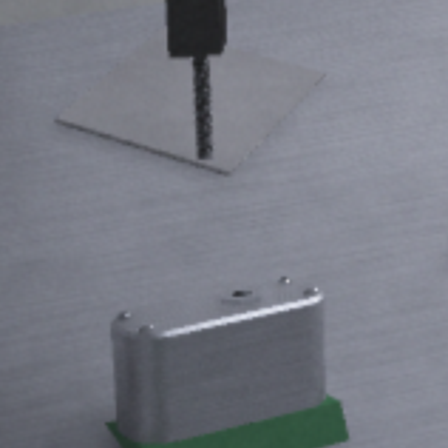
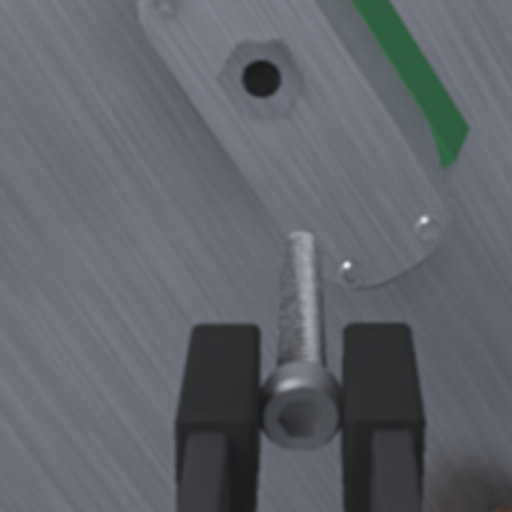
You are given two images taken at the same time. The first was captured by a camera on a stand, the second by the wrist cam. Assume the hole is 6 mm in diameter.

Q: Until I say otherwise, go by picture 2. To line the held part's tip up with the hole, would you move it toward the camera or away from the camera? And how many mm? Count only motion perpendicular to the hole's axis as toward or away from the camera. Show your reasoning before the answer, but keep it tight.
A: Picture 2: tip at [302, 249], hole at [261, 79]
Picture 1: tip at [205, 158], hole at [241, 293]
Let g be the gap along the axis, d the offset away from picture 2's camera, and s the offset to the right in picture 2
s ≈ 6.7 mm
In picture 2 it looks 19.5 mm out along the axis: 0.31 g + 0.95 d - 0.06 s = 19.5
In picture 1 it looks 37.1 mm out along the axis: 0.96 g + 0.04 d - 0.28 s = 37.1
Solving: g = 40.3 mm, d = 7.8 mm
=> 7.8 mm toward
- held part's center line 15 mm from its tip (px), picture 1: [202, 102]
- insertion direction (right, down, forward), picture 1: [0.11, 0.90, 0.42]
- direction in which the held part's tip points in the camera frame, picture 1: [0.11, 0.90, 0.42]
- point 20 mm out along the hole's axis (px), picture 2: [256, 125]
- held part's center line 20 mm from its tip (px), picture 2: [301, 335]
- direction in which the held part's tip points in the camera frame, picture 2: [-0.06, -0.29, 0.96]
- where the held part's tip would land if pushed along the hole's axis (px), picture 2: [303, 130]
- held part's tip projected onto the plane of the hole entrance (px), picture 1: [211, 301]
